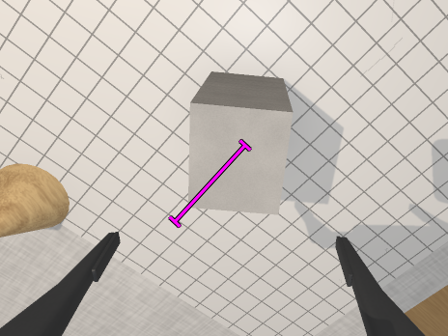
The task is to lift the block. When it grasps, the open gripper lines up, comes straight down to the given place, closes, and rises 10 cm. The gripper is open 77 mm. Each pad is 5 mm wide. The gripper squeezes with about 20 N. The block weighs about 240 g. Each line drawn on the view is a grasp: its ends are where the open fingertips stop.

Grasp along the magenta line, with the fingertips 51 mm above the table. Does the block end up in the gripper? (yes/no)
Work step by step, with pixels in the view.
Open fingertips: (174, 221) and (245, 145)
Way in: a finger hits the block at (241, 161).
Answer: no
